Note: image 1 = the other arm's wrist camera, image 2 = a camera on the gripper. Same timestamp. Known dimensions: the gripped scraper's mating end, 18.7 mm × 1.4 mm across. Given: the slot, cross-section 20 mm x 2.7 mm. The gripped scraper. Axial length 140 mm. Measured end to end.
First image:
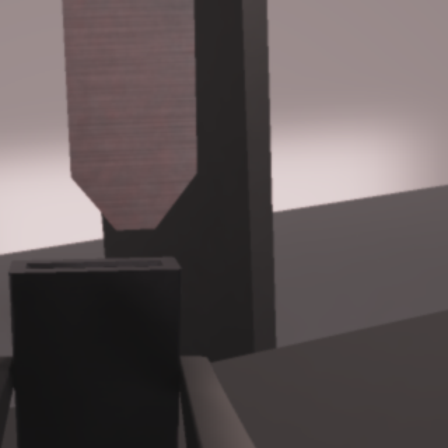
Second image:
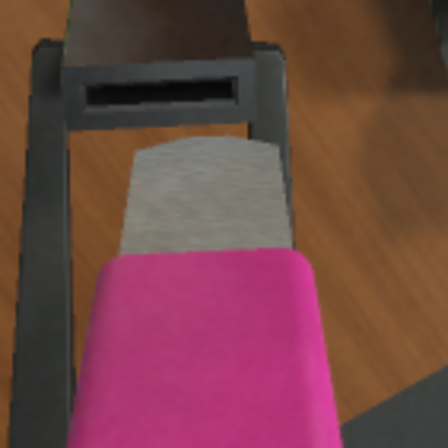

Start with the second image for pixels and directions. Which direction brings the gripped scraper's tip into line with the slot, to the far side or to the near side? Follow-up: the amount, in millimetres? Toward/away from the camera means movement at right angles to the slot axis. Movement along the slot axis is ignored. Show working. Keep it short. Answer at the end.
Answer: The second image: tip at [207, 139], slot at [159, 95]
The first image: tip at [135, 229], slot at [94, 264]
Let g be the gap along the axis, d the offset away from the second image's camera, and s the offset to the right in the second image
s ≈ 6.1 mm
In the second image it looks 5.9 mm out along the axis: 0.31 g + 0.95 d - 0.04 s = 5.9
In the first image it looks 5.2 mm out along the axis: 0.98 g - 0.21 d + 0.01 s = 5.2
Solving: g = 6.2 mm, d = 4.4 mm
=> 4.4 mm to the near side

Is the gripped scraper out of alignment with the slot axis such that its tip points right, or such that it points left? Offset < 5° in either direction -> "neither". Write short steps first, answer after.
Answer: Tip at [207, 139]
50 mm back along its center line: [206, 248]
If it were straight, that would be at [219, 289]
The difference has a component of 11.3 px left
At about 9.08 px/mm, that's 11.3 / 9.08 = 1.2 mm
Its rear end leans asin(1.2 / 50) = 1° that way, so its tip points right
=> neither

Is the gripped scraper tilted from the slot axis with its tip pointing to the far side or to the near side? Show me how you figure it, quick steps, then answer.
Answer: Tip at [207, 139]
50 mm back along its center line: [206, 248]
If it were straight, that would be at [219, 289]
The difference has a component of 40.9 px to the near side
At about 8.37 px/mm, that's 40.9 / 8.37 = 4.9 mm
Its rear end leans asin(4.9 / 50) = 6° that way, so its tip points to the far side
=> far side

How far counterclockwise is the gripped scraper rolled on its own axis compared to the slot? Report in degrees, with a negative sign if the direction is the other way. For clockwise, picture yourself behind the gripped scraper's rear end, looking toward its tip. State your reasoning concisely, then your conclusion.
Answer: Across its tip, its midline runs from [185, 140] to [228, 138]
Matched to the slot, that would run from [185, 140] to [228, 138]
So it's rolled about 0°
=> 0
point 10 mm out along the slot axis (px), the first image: [93, 200]
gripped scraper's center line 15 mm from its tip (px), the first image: [132, 126]
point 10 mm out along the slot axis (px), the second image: [159, 118]
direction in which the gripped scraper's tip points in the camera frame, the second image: [-0.03, -0.38, 0.92]
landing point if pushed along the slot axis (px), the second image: [205, 124]
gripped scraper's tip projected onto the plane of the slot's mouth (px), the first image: [135, 270]
